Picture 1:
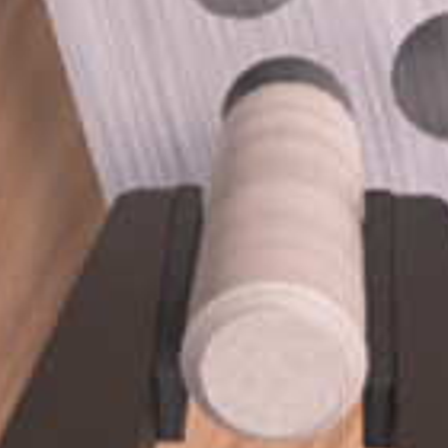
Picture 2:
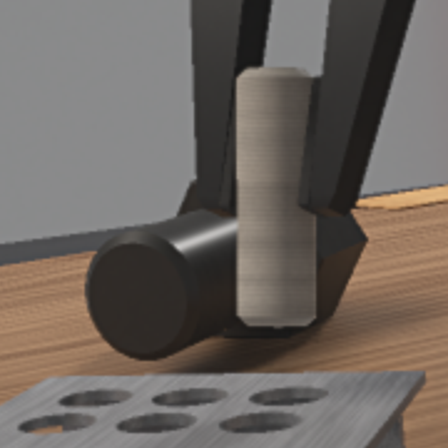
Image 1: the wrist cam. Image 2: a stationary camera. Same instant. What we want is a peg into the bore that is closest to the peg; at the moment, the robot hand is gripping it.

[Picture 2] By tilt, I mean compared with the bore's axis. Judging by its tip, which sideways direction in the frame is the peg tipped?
Left

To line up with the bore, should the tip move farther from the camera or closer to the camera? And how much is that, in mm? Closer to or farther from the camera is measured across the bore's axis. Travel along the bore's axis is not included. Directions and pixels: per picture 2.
0.4 mm farther

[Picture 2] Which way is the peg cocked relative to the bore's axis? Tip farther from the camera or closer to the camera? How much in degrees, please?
7 degrees closer

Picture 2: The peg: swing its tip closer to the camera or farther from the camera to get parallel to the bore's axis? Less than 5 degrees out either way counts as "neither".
farther

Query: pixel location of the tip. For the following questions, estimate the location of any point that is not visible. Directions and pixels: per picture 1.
(288, 143)

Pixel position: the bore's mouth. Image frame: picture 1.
(286, 121)

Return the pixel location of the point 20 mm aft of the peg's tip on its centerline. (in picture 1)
(280, 255)

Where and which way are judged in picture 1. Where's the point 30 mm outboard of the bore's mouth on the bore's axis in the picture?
(276, 222)

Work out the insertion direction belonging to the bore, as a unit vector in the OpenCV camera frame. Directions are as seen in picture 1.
[0.10, -0.27, 0.96]

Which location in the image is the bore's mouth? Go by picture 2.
(288, 396)

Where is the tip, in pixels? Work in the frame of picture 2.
(277, 324)

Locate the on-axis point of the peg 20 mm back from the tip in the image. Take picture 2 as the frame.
(276, 183)

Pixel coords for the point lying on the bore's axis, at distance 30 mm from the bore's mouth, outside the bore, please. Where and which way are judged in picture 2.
(270, 186)

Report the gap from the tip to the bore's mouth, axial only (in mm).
10.4

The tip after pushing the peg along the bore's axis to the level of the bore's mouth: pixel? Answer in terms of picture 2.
(283, 397)

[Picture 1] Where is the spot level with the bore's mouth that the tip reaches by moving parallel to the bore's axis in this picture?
(291, 113)
